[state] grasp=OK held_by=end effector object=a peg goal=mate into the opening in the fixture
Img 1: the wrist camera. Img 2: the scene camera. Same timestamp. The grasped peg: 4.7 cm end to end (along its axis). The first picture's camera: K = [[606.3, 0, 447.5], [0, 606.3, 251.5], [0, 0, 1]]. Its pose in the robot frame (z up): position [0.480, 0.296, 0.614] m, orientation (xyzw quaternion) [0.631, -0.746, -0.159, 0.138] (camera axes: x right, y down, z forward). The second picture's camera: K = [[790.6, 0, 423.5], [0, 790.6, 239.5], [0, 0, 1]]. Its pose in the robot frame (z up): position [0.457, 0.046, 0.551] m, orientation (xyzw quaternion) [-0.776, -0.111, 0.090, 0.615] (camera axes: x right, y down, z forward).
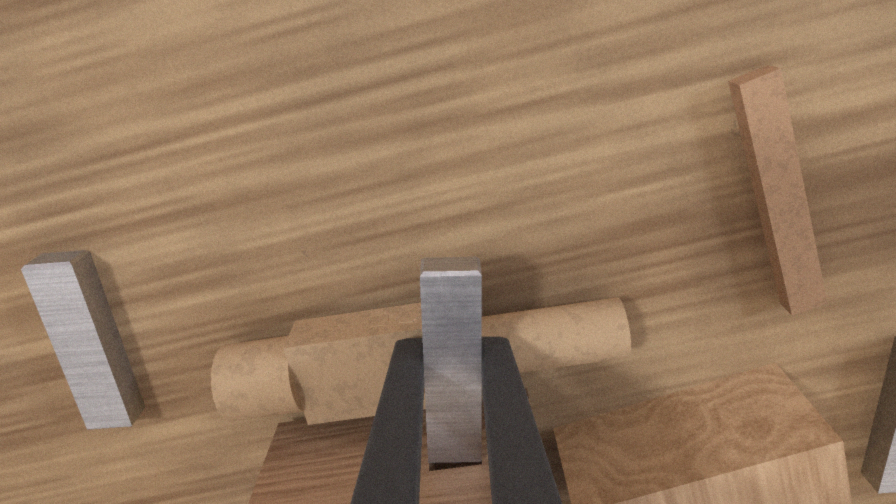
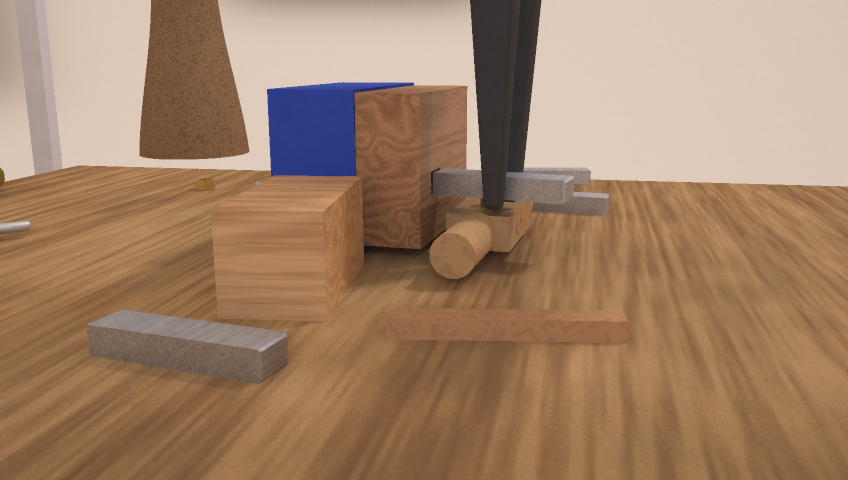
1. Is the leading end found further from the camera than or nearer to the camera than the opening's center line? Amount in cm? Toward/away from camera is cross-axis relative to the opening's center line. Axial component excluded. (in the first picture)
0.00 cm
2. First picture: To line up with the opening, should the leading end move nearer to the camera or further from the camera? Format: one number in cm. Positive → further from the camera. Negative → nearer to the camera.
0.00
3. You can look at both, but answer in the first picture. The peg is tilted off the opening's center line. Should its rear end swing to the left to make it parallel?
yes
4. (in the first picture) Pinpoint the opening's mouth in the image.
[455, 454]
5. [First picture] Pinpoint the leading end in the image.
[454, 452]
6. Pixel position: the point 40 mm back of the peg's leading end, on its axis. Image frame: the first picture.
[451, 295]
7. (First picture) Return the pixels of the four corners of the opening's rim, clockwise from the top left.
[429, 446], [480, 439], [482, 464], [428, 471]
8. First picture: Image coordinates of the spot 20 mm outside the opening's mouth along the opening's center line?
[439, 383]
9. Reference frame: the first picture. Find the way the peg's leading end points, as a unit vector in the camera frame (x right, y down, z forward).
[0.02, 0.91, 0.41]
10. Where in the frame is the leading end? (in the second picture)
[437, 180]
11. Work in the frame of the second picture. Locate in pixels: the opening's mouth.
[435, 180]
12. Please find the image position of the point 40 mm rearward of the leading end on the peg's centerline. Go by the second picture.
[549, 188]
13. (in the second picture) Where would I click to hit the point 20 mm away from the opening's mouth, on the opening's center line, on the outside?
[491, 183]
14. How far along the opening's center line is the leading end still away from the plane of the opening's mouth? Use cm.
0.08 cm
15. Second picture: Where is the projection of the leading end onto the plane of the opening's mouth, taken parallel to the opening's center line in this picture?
[435, 180]
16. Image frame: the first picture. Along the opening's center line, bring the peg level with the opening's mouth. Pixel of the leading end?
[455, 455]
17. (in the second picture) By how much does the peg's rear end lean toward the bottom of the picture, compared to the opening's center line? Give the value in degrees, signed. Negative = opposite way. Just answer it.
1
